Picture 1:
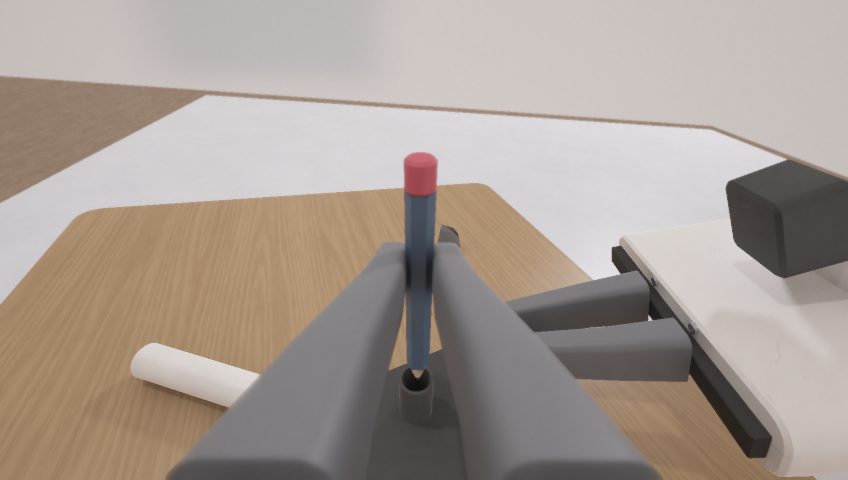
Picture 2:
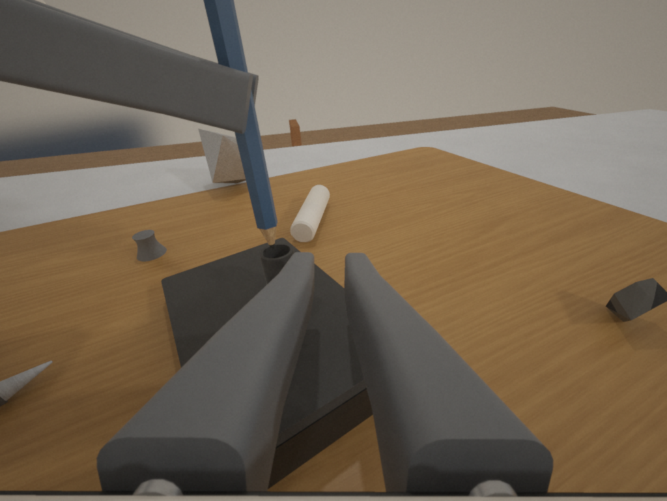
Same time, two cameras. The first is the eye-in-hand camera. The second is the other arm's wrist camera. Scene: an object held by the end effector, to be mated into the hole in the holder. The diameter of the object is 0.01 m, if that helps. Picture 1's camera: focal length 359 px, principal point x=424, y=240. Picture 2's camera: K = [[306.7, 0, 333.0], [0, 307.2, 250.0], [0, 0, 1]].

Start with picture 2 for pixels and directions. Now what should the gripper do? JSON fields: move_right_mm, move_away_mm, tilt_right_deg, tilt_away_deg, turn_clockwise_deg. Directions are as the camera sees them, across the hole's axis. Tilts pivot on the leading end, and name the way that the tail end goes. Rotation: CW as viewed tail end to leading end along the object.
{"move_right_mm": 1.5, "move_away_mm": 0.4, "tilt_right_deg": 0, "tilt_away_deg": 0, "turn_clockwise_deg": 0}
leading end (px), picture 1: x=417, y=378
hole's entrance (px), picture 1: x=416, y=378
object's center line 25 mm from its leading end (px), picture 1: x=418, y=343
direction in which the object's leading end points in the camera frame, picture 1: [-0.02, 0.82, 0.57]
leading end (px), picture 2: x=272, y=249
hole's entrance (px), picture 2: x=276, y=251
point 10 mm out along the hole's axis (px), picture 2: x=272, y=232
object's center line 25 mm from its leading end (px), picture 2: x=262, y=199
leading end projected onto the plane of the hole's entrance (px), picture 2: x=273, y=252
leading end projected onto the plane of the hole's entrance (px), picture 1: x=417, y=381
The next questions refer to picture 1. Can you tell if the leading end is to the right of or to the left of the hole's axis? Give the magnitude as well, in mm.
1 mm right
